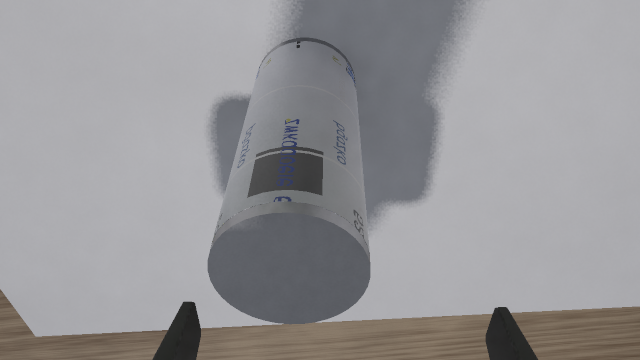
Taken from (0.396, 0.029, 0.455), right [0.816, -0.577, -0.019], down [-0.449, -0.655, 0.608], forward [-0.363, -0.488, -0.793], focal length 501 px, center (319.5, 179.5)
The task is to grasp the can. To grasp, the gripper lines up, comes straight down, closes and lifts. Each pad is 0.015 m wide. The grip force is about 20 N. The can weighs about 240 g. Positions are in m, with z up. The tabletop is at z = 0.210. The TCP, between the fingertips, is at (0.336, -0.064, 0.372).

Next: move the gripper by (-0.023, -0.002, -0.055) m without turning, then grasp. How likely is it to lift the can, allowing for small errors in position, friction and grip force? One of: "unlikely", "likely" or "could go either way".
likely

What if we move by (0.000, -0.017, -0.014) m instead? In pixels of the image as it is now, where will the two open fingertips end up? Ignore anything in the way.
(245, 307) and (501, 312)

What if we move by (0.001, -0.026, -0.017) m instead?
(270, 313) and (514, 317)

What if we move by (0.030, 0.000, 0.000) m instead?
(288, 273) and (607, 278)

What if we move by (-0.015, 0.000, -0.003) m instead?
(162, 325) and (436, 330)
